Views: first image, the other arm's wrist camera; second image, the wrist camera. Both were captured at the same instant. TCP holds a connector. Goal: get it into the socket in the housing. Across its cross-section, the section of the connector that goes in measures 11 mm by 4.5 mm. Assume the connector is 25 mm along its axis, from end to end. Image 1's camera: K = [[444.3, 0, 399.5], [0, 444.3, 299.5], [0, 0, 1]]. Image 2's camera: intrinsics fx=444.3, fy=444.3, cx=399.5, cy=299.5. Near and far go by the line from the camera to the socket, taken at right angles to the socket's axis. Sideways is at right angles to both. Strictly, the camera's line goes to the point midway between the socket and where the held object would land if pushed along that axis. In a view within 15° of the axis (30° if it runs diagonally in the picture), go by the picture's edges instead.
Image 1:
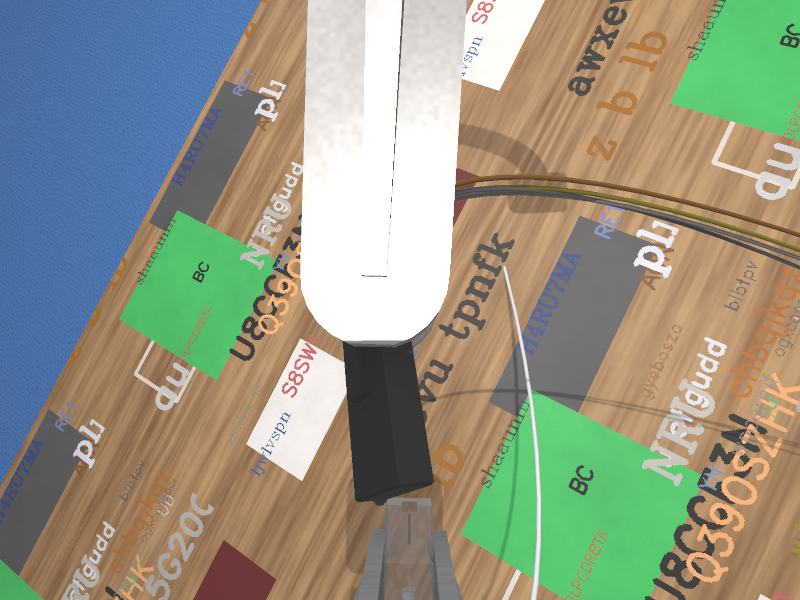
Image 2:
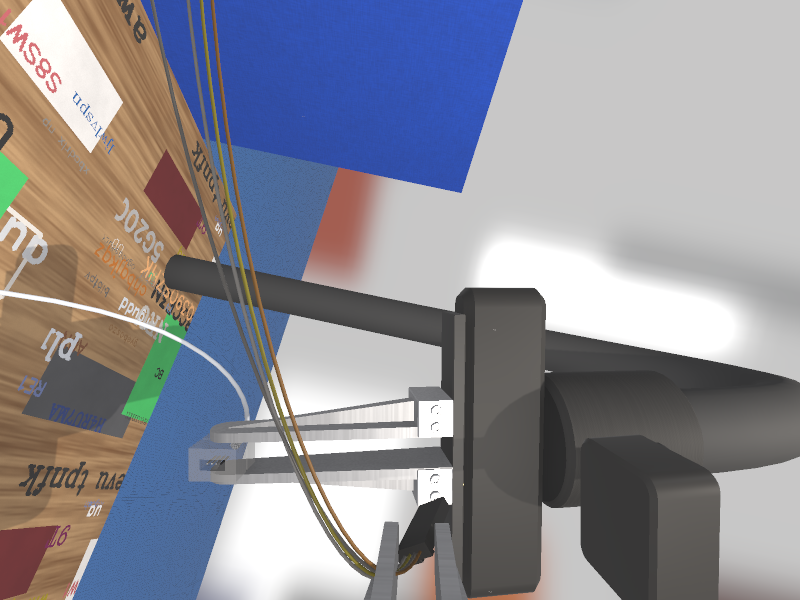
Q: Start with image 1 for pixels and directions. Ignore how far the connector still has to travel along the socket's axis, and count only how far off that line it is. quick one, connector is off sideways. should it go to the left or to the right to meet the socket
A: to the right
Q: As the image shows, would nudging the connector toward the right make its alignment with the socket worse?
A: No
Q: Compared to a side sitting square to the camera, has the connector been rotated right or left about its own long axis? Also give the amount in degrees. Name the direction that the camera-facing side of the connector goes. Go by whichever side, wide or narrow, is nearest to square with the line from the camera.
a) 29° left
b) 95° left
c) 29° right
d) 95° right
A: c
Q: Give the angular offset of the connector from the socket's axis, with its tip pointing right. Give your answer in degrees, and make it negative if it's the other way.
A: 9
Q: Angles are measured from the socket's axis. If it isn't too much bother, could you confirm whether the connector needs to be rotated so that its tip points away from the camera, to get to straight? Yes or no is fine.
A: Yes
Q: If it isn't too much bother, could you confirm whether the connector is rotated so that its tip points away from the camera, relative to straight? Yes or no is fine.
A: No
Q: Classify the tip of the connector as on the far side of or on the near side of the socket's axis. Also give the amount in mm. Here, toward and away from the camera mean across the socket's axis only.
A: 94.9 mm to the near side
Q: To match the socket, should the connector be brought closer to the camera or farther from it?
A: Farther
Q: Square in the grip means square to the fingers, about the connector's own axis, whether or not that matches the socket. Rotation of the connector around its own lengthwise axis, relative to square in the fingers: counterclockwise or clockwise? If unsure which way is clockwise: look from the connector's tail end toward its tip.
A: Counterclockwise
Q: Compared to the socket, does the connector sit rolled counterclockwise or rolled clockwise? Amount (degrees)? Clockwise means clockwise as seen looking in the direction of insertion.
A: 32° counterclockwise
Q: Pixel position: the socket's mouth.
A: (409,506)
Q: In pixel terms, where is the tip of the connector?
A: (392,494)
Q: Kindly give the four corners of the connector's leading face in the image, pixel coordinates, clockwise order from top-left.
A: (355,502), (399,487), (434,484), (387,499)
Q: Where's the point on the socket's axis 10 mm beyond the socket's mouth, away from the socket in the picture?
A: (409,473)
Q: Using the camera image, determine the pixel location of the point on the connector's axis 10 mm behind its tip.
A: (382,409)
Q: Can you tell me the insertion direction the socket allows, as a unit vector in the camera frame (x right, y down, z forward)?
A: [-0.01, 0.98, -0.18]
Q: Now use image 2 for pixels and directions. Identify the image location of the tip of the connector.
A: (434,505)
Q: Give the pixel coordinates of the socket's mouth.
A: (212,465)
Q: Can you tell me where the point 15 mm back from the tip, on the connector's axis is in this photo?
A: (422,533)
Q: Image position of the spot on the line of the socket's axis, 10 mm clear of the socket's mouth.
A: (200,475)
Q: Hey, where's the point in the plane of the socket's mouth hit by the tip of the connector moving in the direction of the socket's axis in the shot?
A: (432,475)
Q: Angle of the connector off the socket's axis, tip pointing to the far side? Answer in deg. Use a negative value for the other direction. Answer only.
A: -16
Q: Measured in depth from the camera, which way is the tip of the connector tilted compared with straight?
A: Toward the camera
